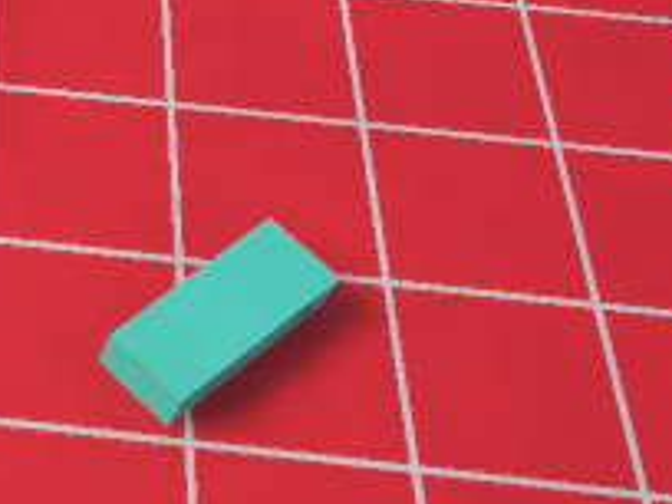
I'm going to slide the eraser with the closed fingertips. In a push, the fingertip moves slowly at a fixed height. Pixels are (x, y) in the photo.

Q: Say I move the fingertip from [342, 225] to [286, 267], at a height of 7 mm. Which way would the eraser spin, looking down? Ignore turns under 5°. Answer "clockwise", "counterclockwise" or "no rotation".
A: no rotation
